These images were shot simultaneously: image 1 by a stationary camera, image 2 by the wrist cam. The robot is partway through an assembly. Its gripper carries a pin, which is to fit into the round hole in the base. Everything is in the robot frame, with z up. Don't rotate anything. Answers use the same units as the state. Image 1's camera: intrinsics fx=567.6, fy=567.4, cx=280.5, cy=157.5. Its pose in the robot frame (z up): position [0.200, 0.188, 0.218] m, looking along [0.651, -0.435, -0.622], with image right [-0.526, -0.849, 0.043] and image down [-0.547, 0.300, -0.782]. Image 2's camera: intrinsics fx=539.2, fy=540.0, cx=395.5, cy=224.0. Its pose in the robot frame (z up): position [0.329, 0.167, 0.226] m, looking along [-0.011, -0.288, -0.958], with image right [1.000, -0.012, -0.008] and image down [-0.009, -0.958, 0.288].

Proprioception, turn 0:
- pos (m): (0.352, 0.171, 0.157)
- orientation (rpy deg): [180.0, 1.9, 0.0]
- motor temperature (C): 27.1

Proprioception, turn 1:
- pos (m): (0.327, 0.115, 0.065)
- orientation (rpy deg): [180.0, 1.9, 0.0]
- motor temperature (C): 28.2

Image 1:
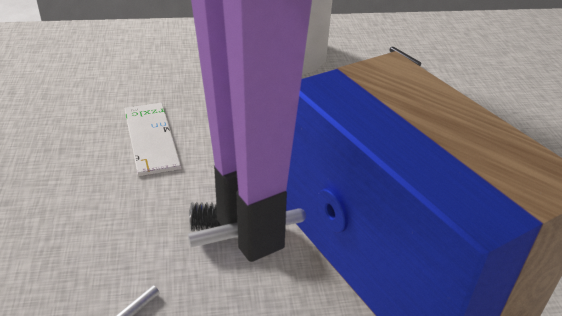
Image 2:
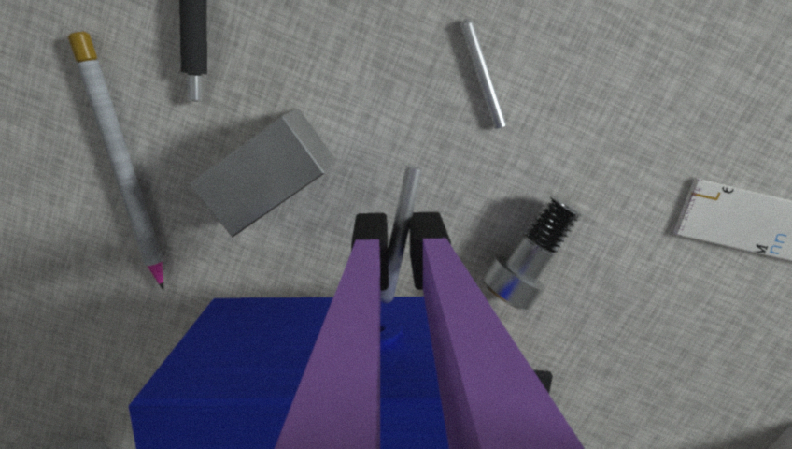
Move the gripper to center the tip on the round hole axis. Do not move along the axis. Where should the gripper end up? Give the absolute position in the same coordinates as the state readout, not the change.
(0.324, 0.115, 0.065)
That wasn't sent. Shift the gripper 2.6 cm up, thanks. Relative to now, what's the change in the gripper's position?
(0.000, 0.000, 0.026)
